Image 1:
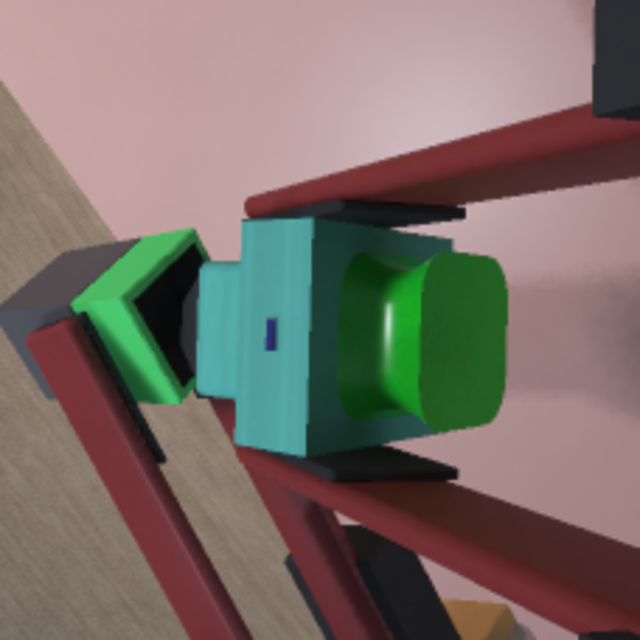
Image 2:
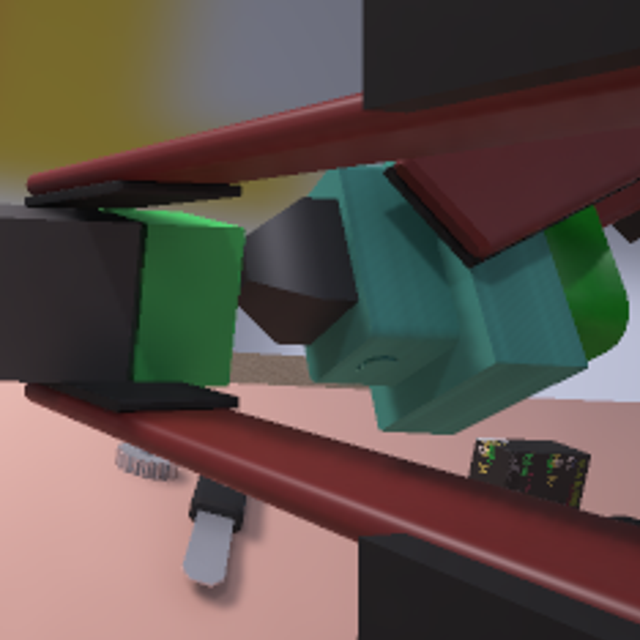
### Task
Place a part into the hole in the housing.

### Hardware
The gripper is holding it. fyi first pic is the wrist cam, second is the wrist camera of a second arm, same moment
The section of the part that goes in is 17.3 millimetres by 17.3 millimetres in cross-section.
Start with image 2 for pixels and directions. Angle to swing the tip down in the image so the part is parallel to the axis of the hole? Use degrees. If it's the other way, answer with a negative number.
1
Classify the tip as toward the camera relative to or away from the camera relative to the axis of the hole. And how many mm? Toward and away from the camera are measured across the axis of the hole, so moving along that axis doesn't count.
Toward, 0.5 mm
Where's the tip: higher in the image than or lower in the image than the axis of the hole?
Higher
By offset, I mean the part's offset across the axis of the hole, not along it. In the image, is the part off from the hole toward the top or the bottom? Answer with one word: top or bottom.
top
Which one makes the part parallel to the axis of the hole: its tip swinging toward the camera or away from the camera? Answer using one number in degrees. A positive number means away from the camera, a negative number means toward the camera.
-6
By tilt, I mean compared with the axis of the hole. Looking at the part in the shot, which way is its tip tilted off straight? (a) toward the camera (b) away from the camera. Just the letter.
b
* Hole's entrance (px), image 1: (188, 314)
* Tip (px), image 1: (195, 324)
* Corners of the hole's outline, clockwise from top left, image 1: (132, 301), (194, 241), (239, 325), (182, 389)
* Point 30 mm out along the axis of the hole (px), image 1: (320, 303)
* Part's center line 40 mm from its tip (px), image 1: (402, 337)
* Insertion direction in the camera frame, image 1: [-0.64, 0.08, 0.77]
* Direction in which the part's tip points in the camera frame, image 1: [-0.69, -0.01, 0.73]
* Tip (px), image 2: (237, 269)
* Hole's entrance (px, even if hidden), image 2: (204, 293)
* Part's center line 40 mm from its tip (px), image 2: (493, 283)
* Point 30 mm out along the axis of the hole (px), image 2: (384, 299)
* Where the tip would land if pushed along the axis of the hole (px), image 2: (206, 268)
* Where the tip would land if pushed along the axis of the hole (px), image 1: (176, 326)
